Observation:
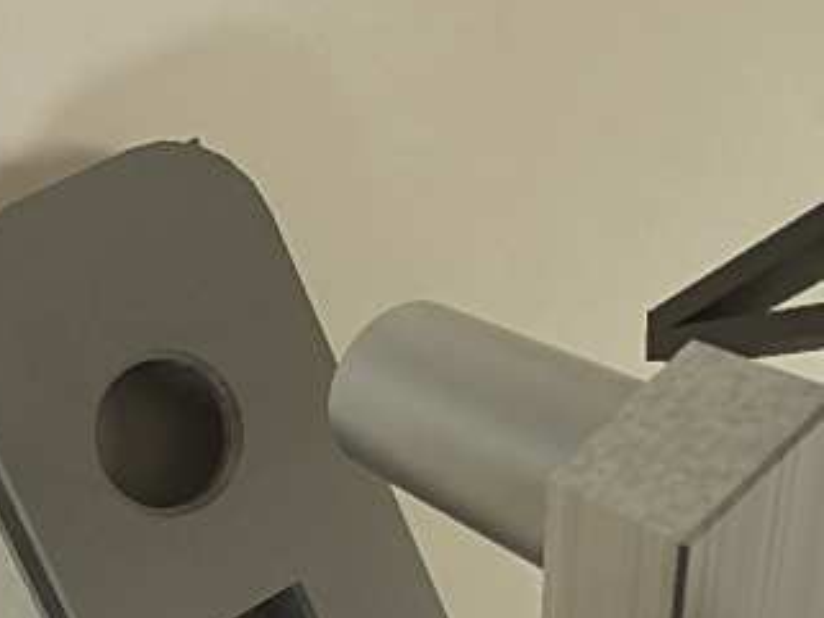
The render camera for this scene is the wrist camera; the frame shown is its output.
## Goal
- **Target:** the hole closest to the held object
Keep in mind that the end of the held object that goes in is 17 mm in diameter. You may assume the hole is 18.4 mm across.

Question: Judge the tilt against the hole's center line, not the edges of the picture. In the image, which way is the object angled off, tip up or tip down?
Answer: Tip up
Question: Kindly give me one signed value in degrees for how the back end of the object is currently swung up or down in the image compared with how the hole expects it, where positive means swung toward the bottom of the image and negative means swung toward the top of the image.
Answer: +23°
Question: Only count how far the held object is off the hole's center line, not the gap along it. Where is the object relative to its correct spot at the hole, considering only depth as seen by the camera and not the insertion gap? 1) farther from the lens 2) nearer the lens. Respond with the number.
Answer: 1
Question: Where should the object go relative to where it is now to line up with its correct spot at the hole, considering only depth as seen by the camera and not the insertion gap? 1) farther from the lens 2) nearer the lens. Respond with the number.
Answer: 2
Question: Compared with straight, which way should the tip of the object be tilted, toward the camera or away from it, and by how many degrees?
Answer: Away from the camera, 3°
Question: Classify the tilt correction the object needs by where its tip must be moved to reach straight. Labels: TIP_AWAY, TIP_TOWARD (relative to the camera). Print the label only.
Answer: TIP_AWAY
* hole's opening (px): (167, 433)
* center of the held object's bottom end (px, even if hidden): (392, 382)
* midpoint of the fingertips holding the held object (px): (676, 541)
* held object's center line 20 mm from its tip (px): (540, 452)
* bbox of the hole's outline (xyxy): [97, 357, 235, 508]
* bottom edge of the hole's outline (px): (178, 507)
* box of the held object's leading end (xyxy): [333, 314, 450, 448]
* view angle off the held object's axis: 43°
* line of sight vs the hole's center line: 25°
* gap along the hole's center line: 38 mm
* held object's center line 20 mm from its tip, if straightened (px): (532, 359)
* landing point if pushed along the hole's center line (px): (213, 411)
